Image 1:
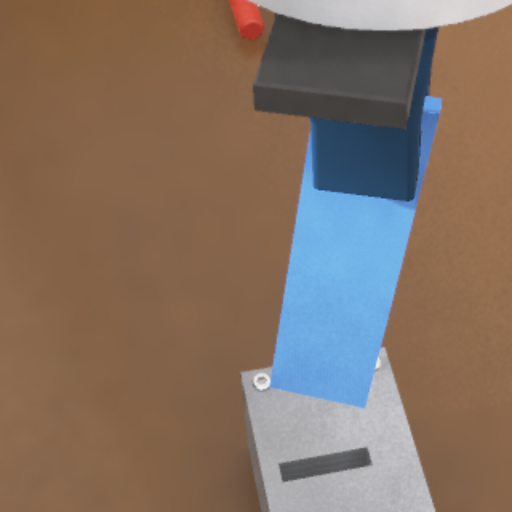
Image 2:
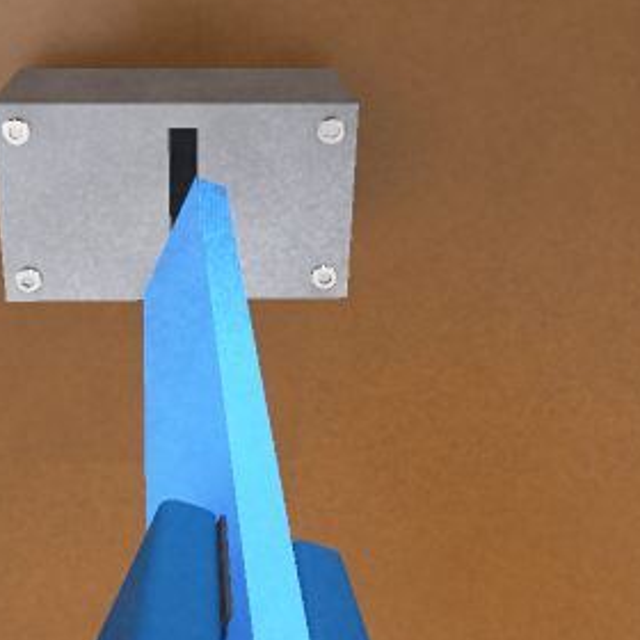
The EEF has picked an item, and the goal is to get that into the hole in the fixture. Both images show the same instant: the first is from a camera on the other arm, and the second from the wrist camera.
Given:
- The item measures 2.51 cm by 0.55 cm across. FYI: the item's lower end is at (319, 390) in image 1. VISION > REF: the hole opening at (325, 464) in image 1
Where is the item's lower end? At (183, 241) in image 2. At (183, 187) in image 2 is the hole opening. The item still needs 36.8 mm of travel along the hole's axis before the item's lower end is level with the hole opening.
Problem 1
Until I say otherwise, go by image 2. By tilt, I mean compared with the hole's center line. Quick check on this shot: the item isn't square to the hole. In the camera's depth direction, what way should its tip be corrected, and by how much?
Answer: Away from the camera, 9°
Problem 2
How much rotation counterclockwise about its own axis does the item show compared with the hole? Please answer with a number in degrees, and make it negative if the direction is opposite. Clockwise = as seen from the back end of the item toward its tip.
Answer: -22
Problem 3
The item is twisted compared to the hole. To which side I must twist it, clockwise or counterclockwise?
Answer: Counterclockwise
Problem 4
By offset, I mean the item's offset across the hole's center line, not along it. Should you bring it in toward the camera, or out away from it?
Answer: Out away from it
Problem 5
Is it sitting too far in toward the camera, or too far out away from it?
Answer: Too far in toward the camera
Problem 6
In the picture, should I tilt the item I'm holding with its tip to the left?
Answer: No
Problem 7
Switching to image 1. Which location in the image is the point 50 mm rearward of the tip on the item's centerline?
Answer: (347, 252)
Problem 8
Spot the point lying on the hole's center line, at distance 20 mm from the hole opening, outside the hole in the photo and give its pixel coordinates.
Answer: (325, 425)
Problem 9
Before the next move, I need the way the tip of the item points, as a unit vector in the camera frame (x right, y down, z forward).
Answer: [-0.14, 0.69, 0.71]
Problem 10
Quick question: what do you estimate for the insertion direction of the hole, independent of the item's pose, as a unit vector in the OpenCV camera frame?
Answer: [-0.01, 0.64, 0.77]
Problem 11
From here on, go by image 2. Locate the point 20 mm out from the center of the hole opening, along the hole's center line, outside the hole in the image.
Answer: (183, 218)
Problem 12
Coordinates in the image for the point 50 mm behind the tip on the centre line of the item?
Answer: (199, 427)
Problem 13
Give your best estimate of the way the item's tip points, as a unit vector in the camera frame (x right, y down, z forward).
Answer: [-0.08, -0.52, 0.85]
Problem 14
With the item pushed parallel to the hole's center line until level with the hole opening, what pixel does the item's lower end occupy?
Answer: (183, 180)
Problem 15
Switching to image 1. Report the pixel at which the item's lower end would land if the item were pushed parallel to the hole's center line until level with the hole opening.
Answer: (319, 465)
